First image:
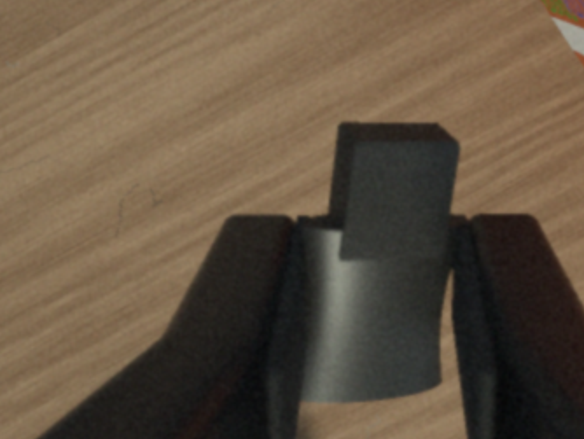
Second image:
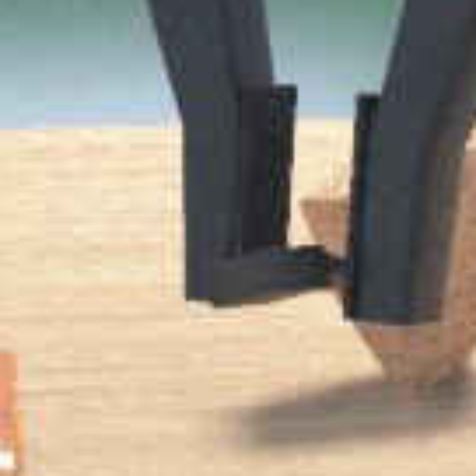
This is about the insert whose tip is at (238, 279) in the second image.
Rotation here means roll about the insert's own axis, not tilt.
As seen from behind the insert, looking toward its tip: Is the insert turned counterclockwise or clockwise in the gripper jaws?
clockwise
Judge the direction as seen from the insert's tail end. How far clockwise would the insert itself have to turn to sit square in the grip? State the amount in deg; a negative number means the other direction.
-19.0
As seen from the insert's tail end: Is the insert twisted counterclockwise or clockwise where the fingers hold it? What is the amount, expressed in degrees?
clockwise, 19.0°
